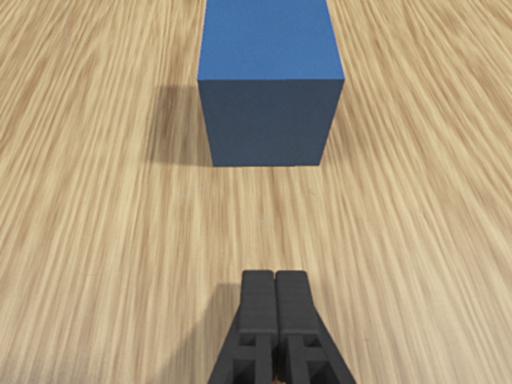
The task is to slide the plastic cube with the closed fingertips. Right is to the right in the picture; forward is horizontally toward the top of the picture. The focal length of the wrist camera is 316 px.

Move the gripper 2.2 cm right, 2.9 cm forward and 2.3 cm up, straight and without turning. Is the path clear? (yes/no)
yes
